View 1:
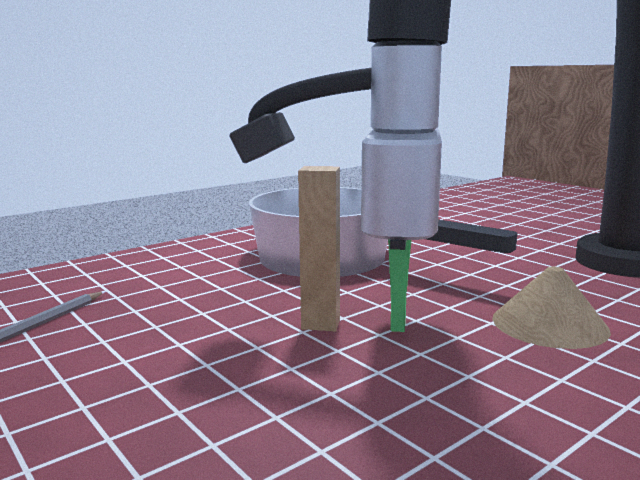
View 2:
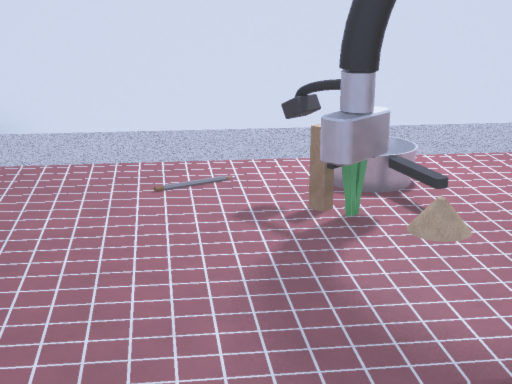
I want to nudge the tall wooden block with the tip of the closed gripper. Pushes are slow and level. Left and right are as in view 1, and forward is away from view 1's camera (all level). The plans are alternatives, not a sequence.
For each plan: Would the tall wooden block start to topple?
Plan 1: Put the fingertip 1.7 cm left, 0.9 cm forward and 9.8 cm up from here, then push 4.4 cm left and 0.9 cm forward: Yes.
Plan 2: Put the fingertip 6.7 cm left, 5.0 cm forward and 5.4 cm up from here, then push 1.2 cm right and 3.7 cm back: Yes.
